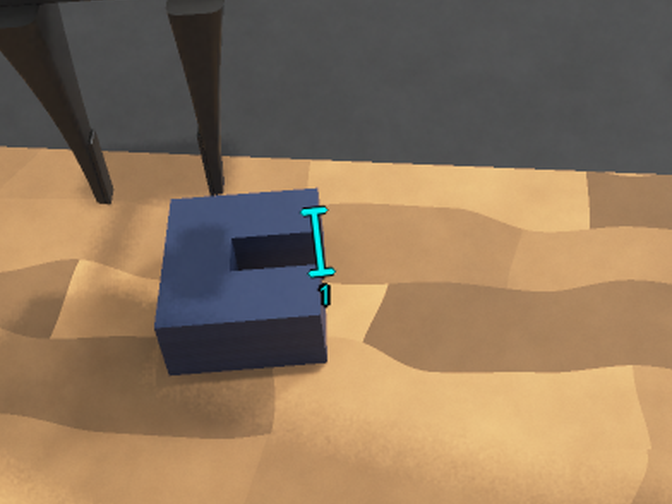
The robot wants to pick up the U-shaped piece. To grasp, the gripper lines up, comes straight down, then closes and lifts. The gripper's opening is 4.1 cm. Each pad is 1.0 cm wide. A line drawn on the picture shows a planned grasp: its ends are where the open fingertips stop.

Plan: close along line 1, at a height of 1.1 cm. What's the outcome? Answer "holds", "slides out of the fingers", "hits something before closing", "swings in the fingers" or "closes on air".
holds
